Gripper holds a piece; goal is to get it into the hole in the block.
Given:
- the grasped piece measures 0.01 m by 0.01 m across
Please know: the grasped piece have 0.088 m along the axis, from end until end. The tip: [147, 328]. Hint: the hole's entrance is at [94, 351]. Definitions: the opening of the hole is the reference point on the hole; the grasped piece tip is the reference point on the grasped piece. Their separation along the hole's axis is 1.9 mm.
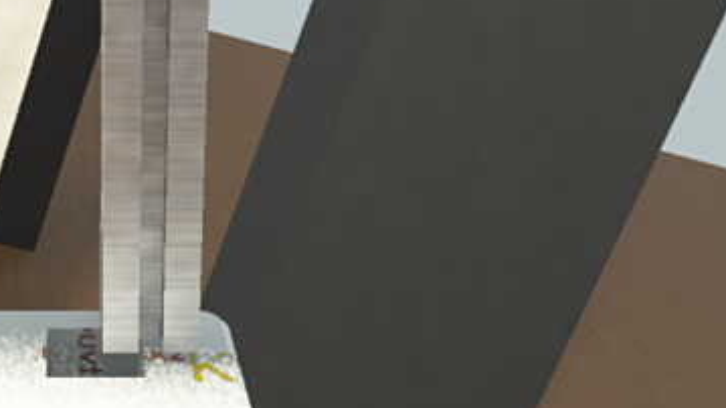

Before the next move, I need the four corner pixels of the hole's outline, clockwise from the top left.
[47, 328], [139, 328], [146, 377], [45, 377]
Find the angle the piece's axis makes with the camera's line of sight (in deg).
61°
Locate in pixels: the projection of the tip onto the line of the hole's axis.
[94, 335]
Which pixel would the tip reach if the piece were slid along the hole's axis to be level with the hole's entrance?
[147, 344]
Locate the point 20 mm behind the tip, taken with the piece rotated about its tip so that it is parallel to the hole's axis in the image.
[150, 156]
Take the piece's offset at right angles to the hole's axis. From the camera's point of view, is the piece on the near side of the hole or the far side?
The far side.
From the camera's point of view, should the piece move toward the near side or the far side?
Toward the near side.
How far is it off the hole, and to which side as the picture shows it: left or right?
6 mm to the right
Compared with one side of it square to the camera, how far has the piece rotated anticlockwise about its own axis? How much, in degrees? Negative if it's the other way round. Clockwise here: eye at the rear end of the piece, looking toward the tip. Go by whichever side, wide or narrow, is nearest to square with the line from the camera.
4
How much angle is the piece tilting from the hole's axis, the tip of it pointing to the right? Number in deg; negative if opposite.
0
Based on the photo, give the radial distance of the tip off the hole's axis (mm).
6 mm
